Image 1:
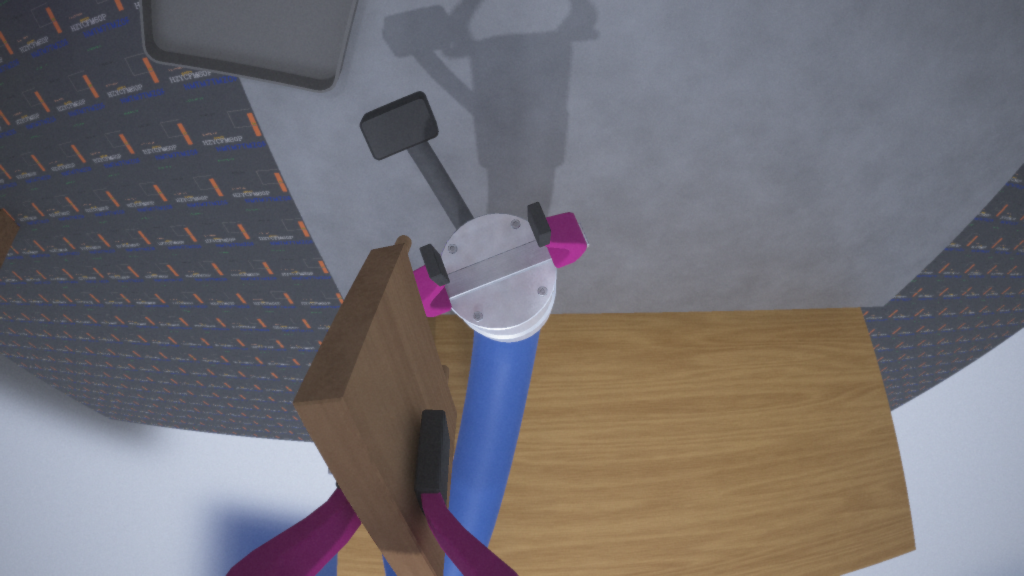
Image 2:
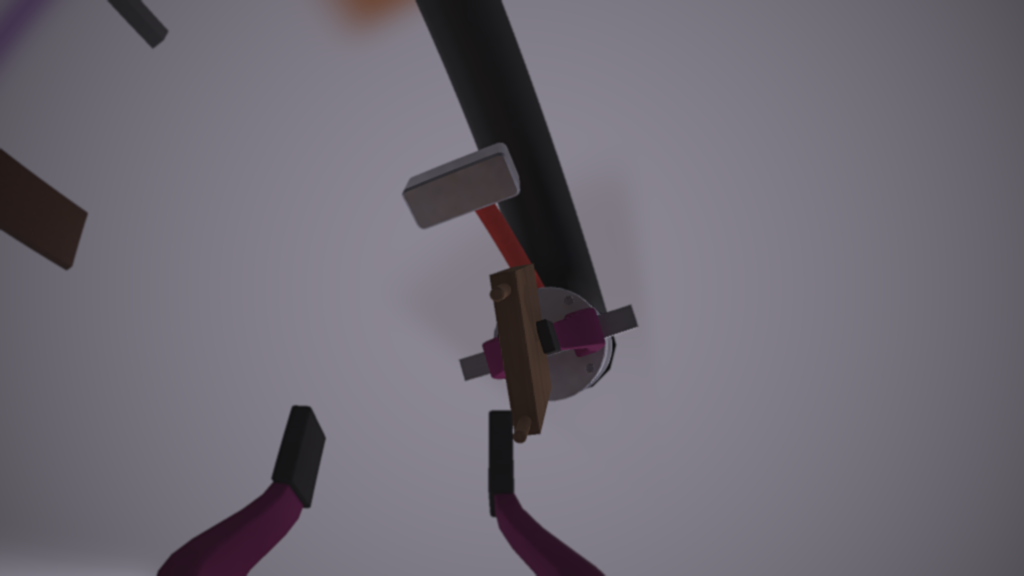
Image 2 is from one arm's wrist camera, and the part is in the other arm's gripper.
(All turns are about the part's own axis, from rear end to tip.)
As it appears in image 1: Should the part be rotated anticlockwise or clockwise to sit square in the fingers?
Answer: clockwise
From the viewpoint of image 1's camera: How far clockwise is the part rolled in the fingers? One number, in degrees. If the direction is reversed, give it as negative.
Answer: -10
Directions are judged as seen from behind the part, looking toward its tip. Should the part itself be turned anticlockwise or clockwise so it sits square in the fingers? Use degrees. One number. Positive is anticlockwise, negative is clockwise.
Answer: -10
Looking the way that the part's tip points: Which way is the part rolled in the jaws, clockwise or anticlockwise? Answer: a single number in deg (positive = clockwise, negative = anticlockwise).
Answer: -10
